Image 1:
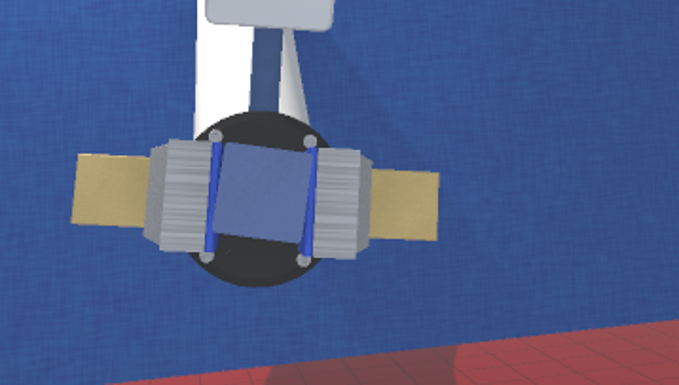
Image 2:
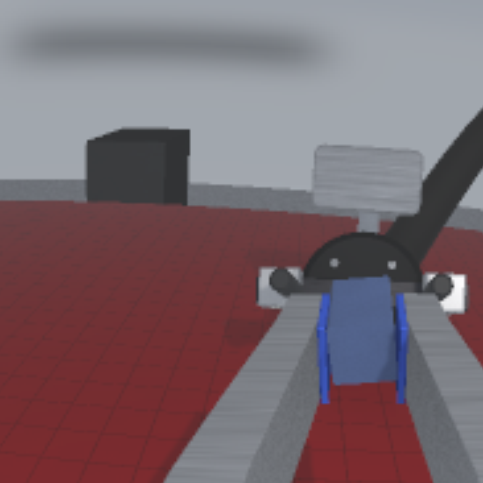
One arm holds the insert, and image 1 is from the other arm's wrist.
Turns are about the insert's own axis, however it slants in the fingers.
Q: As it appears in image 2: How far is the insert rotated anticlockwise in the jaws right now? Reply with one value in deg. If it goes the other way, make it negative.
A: 5
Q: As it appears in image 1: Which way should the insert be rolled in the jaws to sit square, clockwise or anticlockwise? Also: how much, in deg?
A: anticlockwise, 5°
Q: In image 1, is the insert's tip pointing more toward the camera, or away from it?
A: toward
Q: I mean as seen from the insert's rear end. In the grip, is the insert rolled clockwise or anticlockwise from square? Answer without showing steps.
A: anticlockwise
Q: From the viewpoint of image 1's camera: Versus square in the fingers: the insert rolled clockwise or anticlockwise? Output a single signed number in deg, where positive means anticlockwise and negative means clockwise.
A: -5
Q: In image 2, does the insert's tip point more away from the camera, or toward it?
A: away
